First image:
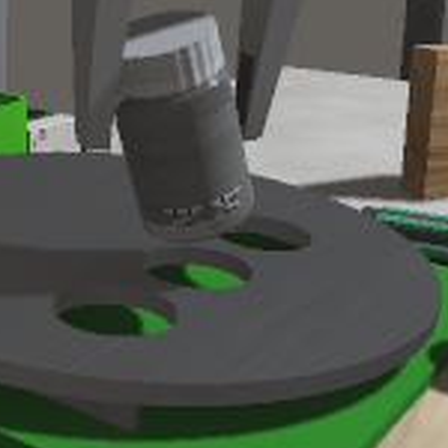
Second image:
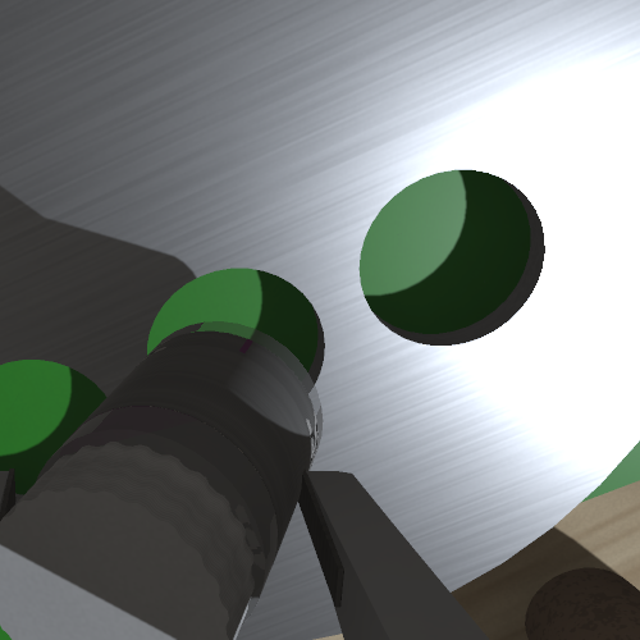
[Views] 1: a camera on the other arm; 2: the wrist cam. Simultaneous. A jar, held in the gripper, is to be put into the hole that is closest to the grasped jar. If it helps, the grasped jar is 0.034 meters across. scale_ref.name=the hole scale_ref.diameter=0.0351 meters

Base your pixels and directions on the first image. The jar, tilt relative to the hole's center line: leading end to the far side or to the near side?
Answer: far side
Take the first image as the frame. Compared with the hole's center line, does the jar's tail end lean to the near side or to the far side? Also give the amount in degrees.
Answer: near side, 13.4°
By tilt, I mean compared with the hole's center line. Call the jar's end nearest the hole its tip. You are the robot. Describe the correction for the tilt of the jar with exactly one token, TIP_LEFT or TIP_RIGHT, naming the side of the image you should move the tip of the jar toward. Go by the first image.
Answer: TIP_LEFT
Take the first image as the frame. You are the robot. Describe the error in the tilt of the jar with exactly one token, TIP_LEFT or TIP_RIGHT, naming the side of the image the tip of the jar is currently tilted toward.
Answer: TIP_RIGHT
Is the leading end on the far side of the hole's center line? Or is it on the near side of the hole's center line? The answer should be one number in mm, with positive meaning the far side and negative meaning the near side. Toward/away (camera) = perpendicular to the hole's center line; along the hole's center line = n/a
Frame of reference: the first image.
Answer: -4.3
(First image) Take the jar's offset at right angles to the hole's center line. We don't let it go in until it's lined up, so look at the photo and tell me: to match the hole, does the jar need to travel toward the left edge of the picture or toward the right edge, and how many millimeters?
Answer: Toward the right edge, 1.0 mm
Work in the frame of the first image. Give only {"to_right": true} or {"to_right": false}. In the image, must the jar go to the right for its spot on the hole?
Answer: {"to_right": true}
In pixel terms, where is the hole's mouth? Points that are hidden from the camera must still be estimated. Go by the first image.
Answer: (196, 266)
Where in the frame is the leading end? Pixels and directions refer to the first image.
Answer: (199, 214)
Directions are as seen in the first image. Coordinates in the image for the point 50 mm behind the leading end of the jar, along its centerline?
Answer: (164, 62)
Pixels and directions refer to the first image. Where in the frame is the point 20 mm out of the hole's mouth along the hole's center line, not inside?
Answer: (203, 204)
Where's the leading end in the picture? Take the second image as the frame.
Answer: (229, 407)
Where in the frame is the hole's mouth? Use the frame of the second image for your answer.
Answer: (235, 352)
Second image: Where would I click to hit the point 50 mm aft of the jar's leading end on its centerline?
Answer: (128, 564)
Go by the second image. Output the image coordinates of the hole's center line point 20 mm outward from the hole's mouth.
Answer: (250, 397)
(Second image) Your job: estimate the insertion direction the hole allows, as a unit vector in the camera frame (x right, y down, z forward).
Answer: [0.00, -0.33, 0.94]
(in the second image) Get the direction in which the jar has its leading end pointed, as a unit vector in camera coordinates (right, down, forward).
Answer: [0.37, -0.30, 0.88]
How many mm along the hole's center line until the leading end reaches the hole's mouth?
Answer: 18.1 mm
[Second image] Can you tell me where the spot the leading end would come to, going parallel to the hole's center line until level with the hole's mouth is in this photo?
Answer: (218, 365)
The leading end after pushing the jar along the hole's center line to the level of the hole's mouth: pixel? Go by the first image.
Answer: (192, 271)
